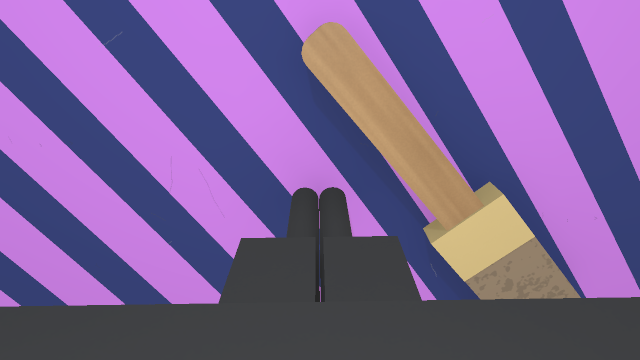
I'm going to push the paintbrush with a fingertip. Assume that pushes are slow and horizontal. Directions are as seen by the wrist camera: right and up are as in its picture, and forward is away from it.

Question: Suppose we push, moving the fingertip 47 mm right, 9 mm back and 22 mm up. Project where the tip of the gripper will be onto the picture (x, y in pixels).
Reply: (437, 148)

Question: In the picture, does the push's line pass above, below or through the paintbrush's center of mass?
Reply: Above it

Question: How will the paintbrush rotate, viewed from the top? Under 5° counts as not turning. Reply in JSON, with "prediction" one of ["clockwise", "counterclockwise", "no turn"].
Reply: {"prediction": "clockwise"}
